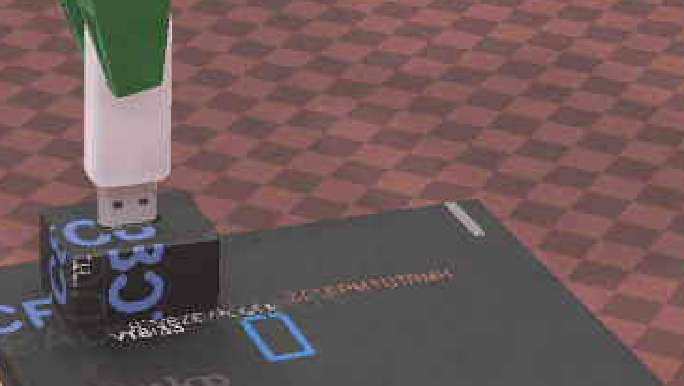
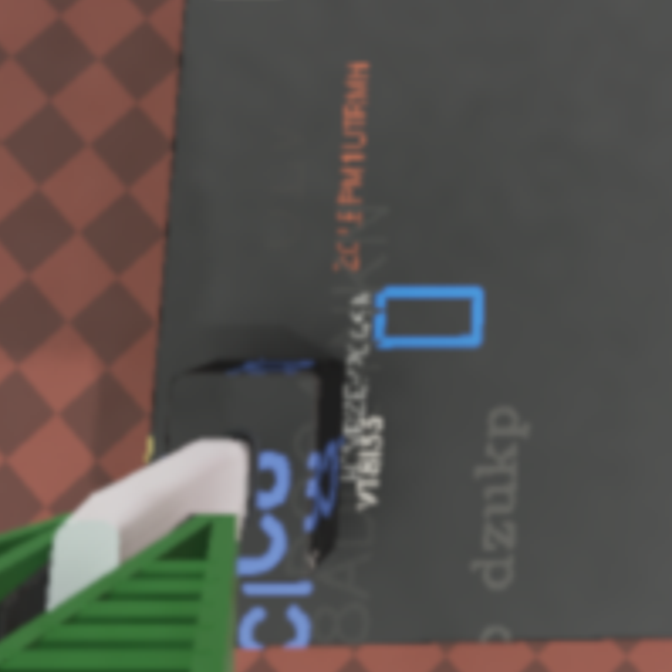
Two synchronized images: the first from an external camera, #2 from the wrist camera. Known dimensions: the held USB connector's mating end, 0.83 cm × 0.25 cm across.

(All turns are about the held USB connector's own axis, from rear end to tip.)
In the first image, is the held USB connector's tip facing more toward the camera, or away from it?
Away
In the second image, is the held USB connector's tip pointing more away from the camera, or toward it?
Away
